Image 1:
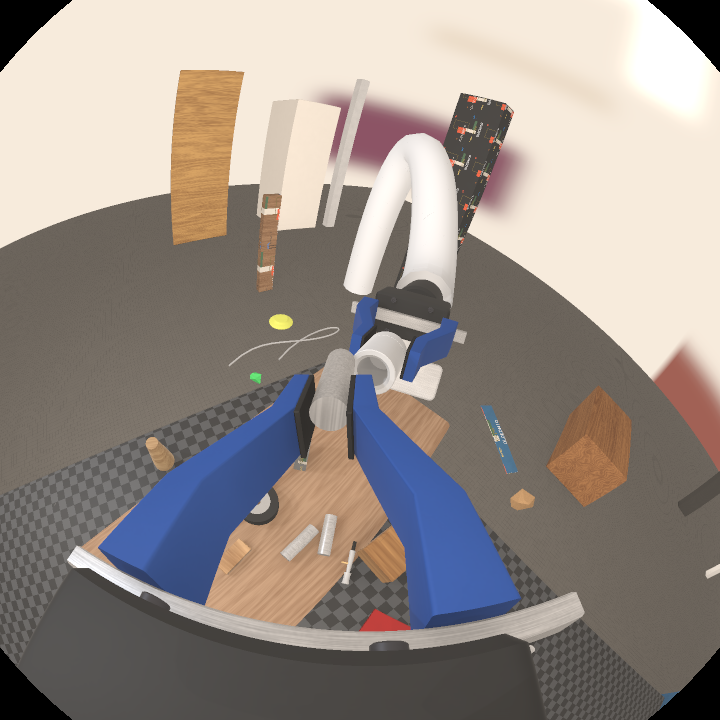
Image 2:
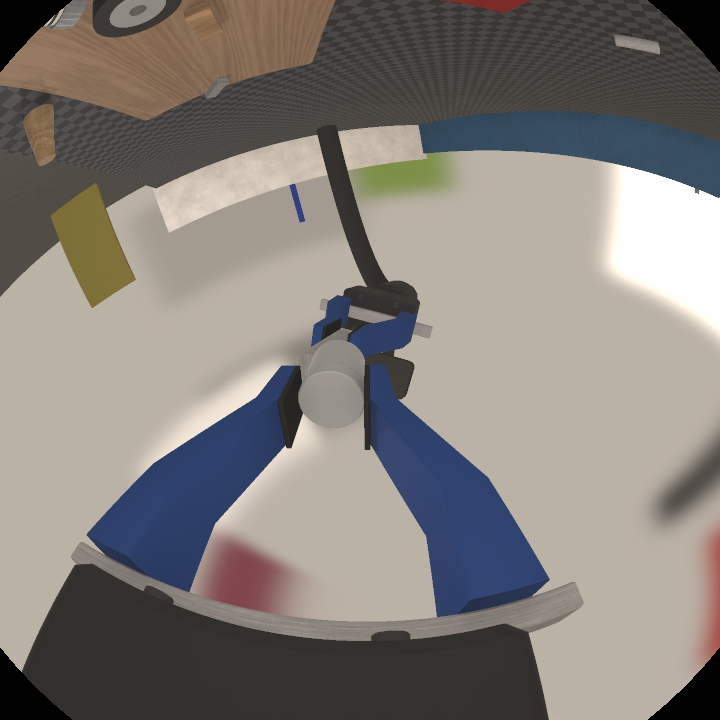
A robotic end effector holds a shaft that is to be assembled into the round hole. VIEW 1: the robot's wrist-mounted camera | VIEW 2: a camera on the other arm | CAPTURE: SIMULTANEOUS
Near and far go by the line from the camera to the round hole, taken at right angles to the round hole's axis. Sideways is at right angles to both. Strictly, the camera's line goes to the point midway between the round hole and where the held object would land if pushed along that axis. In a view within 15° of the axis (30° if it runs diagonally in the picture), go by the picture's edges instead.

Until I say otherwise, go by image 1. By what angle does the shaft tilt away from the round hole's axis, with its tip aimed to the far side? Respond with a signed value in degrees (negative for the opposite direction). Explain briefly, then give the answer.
Tip at (341, 361)
50 mm back along its center line: (329, 413)
If it were straight, that would be at (291, 410)
The difference has a component of 18.3 px to the near side
At about 1.95 px/mm, that's 18.3 / 1.95 = 9.4 mm
Its rear end leans asin(9.4 / 50) = 11° that way, so its tip points to the far side
Answer: 11
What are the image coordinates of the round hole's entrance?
(371, 373)
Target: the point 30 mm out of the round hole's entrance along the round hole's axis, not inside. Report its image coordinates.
(351, 401)
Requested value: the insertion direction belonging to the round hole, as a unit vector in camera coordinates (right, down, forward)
[0.32, -0.36, 0.88]
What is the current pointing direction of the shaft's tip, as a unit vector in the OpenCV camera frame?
[0.03, -0.37, 0.93]
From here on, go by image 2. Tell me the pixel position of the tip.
(307, 366)
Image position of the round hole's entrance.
(338, 364)
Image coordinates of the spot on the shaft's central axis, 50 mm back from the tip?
(342, 340)
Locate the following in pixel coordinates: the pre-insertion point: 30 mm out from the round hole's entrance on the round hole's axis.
(343, 343)
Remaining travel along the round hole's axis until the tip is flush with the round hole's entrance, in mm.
2.3 mm
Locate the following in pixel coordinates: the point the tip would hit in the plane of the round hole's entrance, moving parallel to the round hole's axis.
(306, 368)
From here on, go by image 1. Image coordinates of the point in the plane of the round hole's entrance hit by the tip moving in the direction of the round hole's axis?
(342, 360)
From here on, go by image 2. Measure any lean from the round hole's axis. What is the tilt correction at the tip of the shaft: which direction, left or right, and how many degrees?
Right, 17°
